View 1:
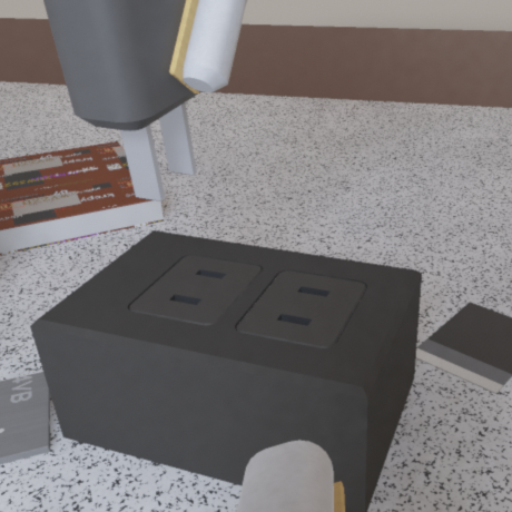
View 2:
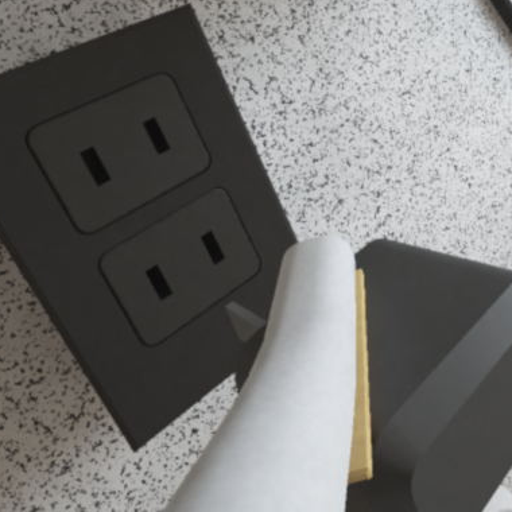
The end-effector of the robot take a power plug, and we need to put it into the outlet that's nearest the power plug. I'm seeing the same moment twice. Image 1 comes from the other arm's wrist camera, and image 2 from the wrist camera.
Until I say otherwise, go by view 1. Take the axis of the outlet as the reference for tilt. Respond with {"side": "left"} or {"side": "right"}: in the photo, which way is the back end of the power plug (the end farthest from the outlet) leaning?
{"side": "left"}
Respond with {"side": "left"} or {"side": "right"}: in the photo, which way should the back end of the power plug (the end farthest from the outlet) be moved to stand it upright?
{"side": "right"}
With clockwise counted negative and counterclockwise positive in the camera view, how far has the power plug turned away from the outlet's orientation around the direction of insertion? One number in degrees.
-2.6°
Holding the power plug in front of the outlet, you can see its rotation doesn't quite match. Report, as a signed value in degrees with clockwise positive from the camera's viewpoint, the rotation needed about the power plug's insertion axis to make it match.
-2.6 degrees
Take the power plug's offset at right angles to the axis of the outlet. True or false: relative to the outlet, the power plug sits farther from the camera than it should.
False
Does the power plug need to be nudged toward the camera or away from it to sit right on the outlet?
Away from it
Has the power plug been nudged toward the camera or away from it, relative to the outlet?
Toward it
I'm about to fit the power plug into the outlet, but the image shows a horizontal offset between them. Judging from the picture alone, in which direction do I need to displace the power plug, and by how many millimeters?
Right, 3.8 mm.
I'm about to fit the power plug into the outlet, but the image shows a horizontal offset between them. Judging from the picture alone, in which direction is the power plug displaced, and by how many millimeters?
Left, 3.8 mm.
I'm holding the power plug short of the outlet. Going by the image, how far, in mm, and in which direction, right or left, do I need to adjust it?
3.8 mm, right
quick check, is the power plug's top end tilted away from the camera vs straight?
no
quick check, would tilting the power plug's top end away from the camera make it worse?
no
